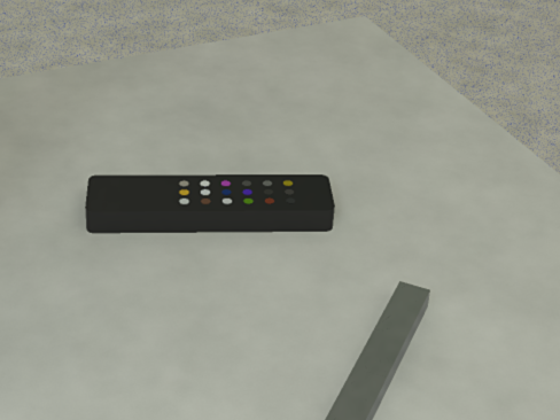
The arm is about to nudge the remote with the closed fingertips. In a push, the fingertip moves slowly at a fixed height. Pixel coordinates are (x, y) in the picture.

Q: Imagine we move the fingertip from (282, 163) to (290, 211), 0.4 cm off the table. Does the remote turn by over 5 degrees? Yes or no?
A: Yes
